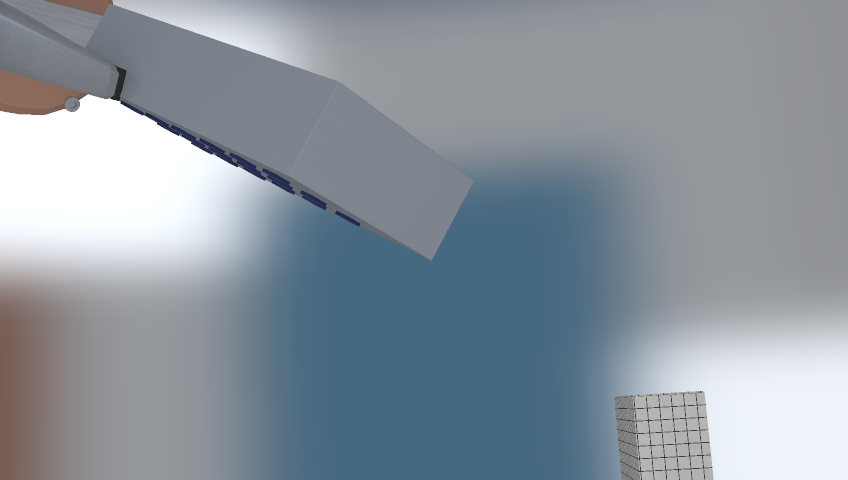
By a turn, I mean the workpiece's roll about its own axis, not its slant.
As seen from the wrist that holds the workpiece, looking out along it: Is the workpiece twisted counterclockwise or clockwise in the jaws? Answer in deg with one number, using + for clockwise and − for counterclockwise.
-17

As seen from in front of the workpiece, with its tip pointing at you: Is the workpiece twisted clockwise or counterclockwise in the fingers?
Clockwise
